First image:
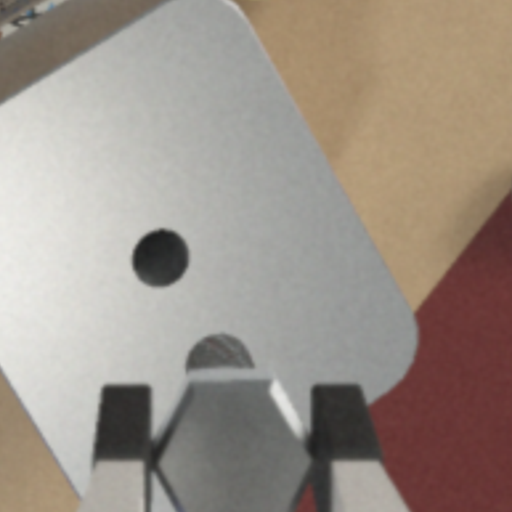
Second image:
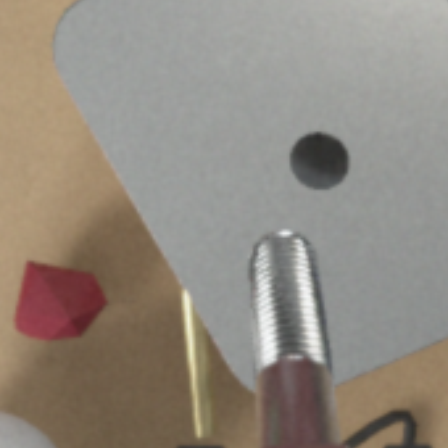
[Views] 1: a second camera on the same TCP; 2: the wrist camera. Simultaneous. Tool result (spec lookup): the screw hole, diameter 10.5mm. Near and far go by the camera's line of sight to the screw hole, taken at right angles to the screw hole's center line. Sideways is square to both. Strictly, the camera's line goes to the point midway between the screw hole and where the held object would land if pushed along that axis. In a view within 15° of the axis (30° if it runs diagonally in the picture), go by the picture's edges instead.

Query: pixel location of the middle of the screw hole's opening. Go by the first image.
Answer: (160, 258)
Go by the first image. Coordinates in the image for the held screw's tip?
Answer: (219, 369)
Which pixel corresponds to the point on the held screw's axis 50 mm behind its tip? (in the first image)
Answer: (233, 450)
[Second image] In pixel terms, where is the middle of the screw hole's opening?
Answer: (319, 161)
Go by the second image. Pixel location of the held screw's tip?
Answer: (282, 257)
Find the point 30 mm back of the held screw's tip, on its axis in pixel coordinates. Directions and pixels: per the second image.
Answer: (295, 396)
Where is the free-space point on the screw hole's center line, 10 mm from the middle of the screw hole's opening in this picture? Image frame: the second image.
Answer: (311, 178)
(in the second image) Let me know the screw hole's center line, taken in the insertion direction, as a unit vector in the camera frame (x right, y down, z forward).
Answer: [0.23, -0.26, 0.94]
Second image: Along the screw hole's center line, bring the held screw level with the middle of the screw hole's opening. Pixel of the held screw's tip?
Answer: (326, 161)
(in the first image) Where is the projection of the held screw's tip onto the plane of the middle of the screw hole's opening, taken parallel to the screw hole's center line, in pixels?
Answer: (154, 258)
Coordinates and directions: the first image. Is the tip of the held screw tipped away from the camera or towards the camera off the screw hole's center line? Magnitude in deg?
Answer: Away, 18°
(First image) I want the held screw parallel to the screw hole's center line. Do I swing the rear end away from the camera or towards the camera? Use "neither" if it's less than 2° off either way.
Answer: Away
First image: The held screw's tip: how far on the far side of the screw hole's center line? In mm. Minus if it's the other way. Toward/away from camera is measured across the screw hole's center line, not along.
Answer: -0.6
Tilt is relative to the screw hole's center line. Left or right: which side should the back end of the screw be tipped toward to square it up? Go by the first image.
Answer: Right
